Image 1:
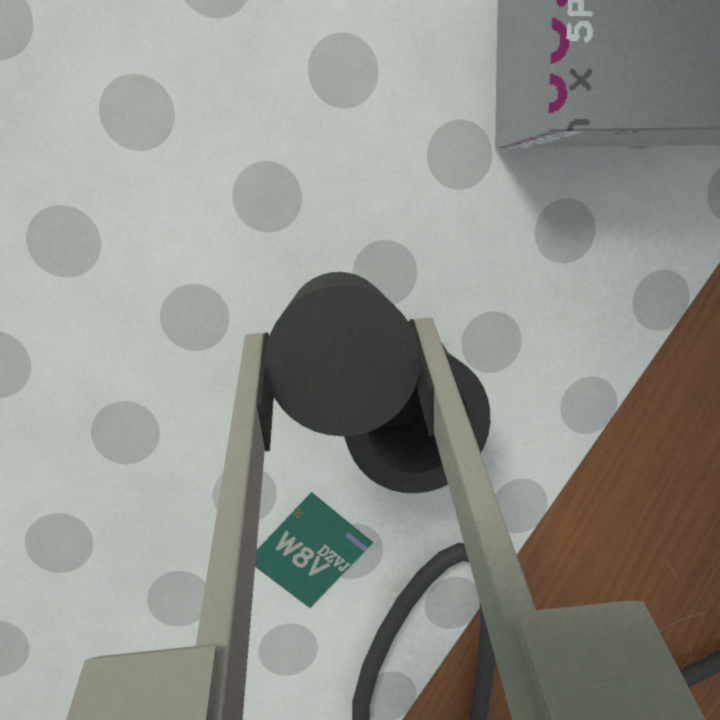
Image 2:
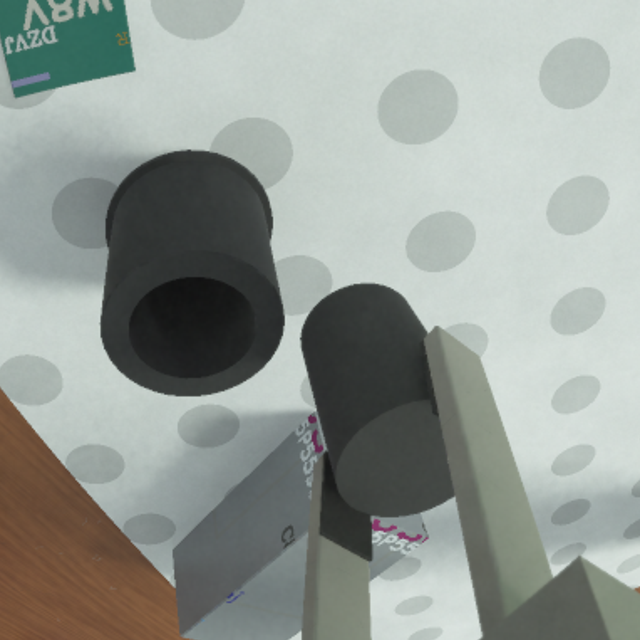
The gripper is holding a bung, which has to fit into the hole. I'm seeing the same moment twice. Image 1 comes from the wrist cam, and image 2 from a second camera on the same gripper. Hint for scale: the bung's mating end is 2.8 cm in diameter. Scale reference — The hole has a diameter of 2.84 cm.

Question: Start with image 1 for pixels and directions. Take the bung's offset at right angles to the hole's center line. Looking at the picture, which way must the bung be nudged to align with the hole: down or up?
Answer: Down
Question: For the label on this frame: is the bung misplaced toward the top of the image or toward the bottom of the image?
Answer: Top
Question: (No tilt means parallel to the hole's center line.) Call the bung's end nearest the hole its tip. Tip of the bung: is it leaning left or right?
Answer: Right.
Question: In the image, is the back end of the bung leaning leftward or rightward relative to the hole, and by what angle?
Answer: Leftward, 5°
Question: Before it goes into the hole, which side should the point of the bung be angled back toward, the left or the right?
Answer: It should be angled back toward the left.
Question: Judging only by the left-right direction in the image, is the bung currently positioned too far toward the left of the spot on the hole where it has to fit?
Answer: Yes
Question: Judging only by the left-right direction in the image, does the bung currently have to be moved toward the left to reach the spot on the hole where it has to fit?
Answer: No
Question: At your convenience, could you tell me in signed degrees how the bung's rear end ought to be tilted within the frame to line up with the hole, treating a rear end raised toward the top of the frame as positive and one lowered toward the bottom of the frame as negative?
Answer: +2°
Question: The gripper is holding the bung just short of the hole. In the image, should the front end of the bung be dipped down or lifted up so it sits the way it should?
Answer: down
